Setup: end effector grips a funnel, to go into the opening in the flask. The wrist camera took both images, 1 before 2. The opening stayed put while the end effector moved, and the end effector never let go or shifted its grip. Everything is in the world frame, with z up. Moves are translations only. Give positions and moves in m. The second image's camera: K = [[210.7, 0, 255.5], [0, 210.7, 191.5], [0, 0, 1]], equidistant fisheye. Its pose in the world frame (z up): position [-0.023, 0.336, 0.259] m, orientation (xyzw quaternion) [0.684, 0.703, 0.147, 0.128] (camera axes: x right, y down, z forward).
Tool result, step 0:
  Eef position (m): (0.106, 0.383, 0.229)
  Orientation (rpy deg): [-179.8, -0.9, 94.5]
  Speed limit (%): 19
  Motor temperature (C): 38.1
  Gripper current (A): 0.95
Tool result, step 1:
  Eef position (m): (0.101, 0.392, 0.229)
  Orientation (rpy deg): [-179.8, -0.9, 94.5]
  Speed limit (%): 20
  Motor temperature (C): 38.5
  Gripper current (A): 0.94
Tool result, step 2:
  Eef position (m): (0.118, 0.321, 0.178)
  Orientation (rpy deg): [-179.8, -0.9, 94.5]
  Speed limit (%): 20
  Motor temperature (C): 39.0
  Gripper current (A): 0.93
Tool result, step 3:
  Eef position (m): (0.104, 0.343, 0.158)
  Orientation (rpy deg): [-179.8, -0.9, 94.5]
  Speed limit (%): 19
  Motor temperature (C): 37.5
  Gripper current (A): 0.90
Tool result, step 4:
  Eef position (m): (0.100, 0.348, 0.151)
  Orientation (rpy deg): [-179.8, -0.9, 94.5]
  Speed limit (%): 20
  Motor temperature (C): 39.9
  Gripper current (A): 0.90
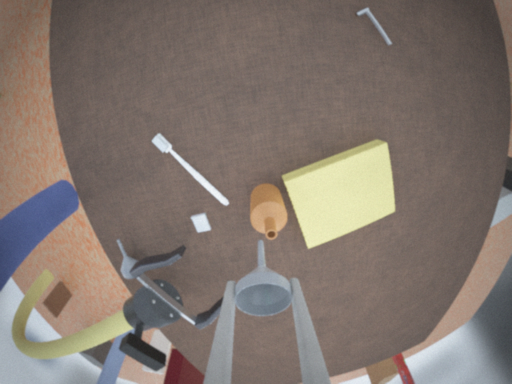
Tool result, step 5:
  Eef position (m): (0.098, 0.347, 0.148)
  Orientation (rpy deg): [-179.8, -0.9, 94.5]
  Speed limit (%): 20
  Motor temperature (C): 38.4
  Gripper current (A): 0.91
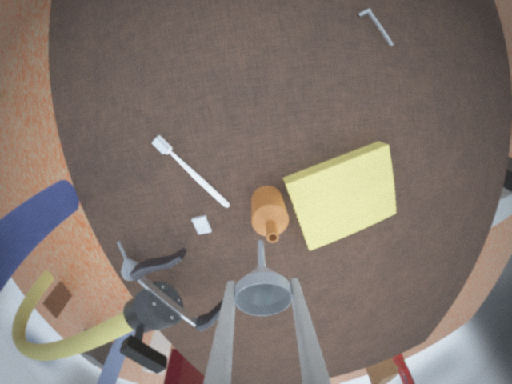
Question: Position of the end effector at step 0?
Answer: (0.106, 0.383, 0.229)

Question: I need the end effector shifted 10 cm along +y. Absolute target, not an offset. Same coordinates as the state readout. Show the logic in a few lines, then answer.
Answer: Now at (0.098, 0.347, 0.148)
Move by (0.000, 0.100, 0.000)
x: 0.098 + 0.000 = 0.098
y: 0.347 + 0.100 = 0.447
z: 0.148 + 0.000 = 0.148
Answer: (0.098, 0.447, 0.148)
